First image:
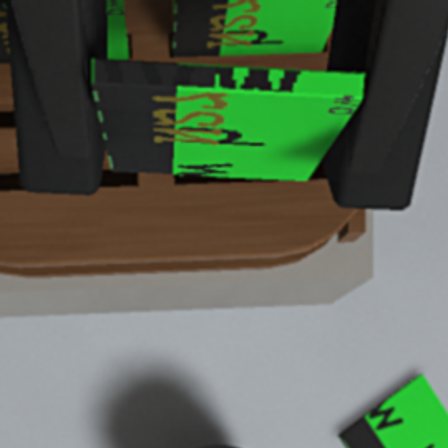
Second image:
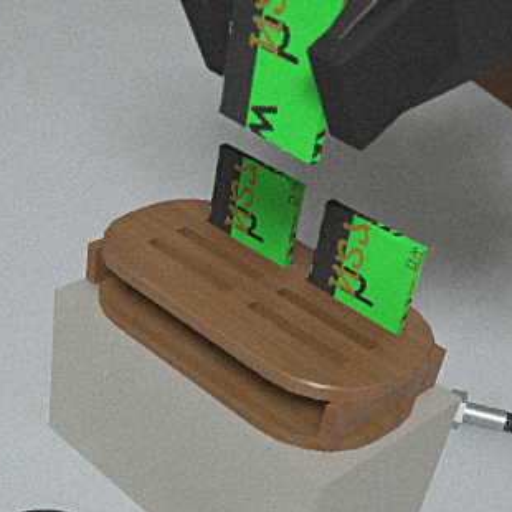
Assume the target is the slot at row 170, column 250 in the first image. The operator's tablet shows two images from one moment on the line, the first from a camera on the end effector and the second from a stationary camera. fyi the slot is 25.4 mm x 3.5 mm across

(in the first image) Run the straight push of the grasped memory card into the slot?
Not yet. Turn the grasped memory card 5° counterclockwise, as seen from its back end. Shift the grasped memory card 8.9 mm right and 9.3 mm up in the image. Then guide it straight in.
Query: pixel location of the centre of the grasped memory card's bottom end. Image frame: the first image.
[209, 167]
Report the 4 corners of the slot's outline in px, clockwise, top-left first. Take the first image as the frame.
[173, 161], [327, 155], [327, 179], [174, 185]
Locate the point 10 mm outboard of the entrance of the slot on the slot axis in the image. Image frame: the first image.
[257, 153]
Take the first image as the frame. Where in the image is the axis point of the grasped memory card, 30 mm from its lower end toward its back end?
[226, 85]
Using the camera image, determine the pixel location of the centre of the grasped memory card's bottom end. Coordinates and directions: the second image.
[266, 137]
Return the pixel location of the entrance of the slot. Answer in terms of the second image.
[296, 332]
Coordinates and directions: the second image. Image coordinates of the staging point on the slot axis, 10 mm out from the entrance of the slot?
[305, 290]
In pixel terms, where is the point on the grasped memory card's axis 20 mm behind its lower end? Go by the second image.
[285, 23]
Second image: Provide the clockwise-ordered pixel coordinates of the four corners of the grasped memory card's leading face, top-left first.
[218, 113], [227, 110], [318, 162], [310, 165]
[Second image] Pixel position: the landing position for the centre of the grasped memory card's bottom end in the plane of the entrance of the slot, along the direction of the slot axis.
[233, 324]
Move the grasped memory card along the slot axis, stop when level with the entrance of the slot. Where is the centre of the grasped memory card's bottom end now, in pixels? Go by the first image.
[196, 231]
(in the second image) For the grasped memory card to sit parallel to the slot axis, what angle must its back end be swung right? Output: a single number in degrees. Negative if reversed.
1
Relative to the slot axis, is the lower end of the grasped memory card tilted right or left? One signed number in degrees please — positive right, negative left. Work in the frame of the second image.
1
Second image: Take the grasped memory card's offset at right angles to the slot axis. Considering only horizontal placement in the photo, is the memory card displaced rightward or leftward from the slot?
It's displaced leftward.
